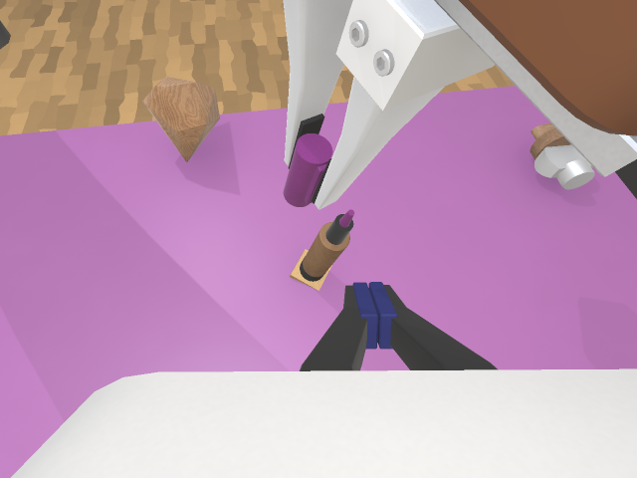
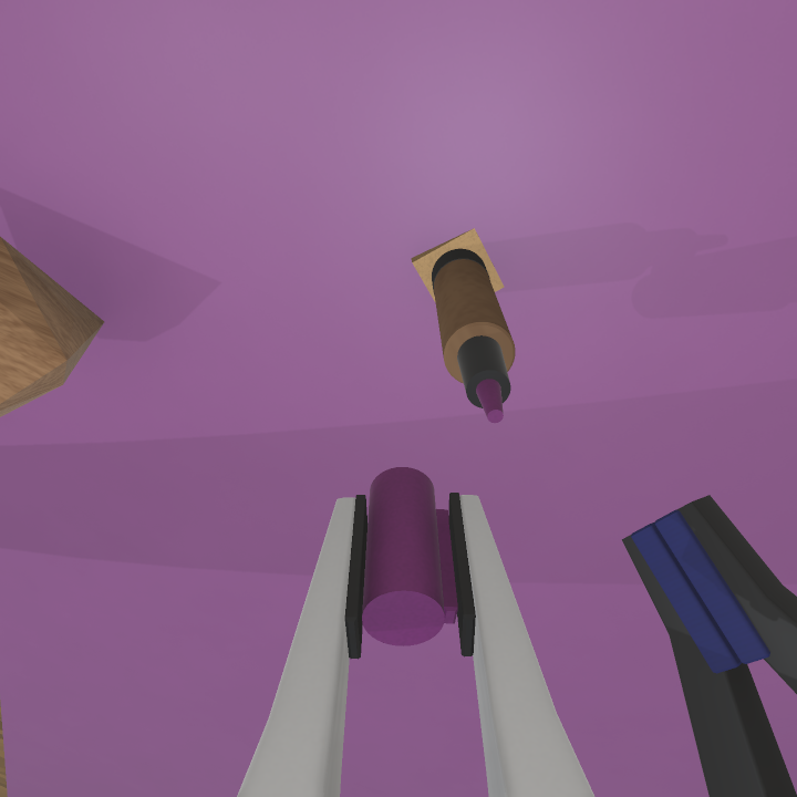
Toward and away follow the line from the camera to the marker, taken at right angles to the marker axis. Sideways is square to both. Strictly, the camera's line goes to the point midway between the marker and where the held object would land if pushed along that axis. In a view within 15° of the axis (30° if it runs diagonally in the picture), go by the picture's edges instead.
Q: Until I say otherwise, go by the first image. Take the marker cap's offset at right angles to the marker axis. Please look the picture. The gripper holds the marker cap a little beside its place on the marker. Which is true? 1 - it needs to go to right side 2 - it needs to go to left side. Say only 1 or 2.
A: 1
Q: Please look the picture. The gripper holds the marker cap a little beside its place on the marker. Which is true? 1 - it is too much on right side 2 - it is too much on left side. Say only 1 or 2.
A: 2
